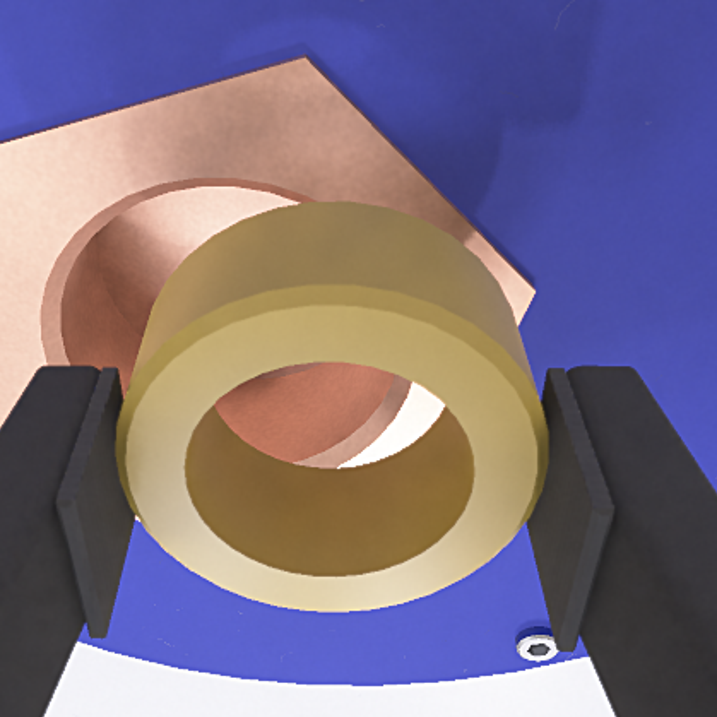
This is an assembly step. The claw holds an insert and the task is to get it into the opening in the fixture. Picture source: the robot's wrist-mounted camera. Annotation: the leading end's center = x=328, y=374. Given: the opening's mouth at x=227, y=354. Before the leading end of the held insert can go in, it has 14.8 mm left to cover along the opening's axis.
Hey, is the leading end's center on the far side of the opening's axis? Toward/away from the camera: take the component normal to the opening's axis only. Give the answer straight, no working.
No
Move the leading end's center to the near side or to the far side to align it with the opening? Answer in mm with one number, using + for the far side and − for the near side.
+9.7
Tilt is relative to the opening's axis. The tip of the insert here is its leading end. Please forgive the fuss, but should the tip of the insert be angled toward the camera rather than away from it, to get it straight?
Yes
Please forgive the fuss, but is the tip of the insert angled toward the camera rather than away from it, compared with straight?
No
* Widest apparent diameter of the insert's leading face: 377 px
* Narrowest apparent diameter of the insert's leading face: 306 px
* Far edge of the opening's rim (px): x=218, y=477
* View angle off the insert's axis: 36°
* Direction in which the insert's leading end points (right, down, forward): [0.07, -0.62, 0.78]
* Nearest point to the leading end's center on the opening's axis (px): x=213, y=431
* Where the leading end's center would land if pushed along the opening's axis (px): x=330, y=299
